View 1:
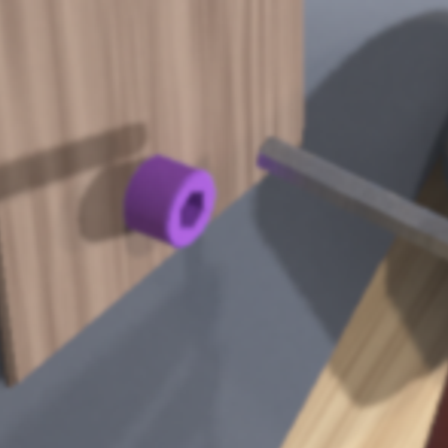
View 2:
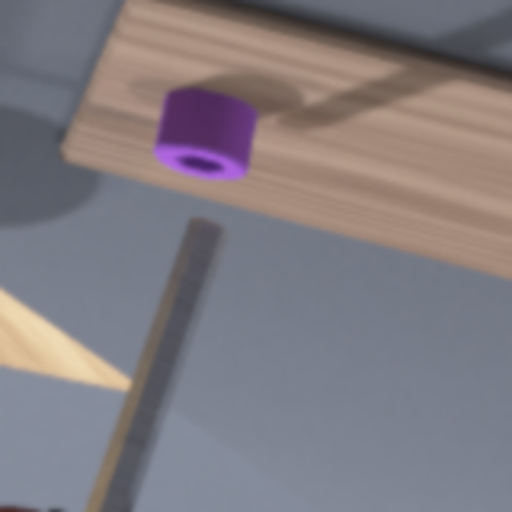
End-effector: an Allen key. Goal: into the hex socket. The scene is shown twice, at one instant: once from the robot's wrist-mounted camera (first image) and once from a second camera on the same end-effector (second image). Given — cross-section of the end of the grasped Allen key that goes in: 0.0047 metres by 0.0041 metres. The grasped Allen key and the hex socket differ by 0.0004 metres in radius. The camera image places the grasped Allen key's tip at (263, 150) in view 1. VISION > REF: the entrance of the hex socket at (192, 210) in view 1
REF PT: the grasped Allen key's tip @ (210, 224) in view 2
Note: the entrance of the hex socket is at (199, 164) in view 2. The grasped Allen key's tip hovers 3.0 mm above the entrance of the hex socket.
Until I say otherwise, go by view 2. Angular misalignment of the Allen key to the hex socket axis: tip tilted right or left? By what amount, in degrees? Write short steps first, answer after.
Tip at (210, 224)
30 mm back along its center line: (117, 487)
If it were straight, that would be at (160, 501)
The difference has a component of 45.2 px left
At about 9.68 px/mm, that's 45.2 / 9.68 = 4.7 mm
Its back end leans asin(4.7 / 30) = 9° that way, so its tip points right
So: Right, 9 degrees
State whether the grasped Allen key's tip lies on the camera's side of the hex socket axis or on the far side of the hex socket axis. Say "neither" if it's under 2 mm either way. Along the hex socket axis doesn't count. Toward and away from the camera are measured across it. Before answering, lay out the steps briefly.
View 2: tip at (210, 224), hex socket at (199, 164)
View 1: tip at (263, 150), hex socket at (192, 210)
Let g be the gap along the axis, d the offset away from view 2's camera, and s the offset to the right in view 2
s ≈ 2.3 mm
In view 2 it looks 6.3 mm out along the axis: 0.96 g + 0.29 d = 6.3
In view 1 it looks -10.5 mm across the axis (down is positive): -0.77 d - 0.64 s = -10.5
Solving: g = 3.0 mm, d = 11.7 mm
So: Far side
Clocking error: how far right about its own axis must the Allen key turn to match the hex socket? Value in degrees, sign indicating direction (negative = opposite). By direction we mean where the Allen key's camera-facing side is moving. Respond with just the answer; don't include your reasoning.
-1
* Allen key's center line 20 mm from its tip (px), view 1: (400, 216)
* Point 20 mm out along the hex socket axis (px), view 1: (329, 264)
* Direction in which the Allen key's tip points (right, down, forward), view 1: [-0.88, -0.43, 0.19]
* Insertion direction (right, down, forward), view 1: [-0.89, -0.33, 0.31]
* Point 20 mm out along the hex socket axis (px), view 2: (165, 350)
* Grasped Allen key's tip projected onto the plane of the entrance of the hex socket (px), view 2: (215, 198)
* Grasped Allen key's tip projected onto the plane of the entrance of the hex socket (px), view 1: (243, 143)
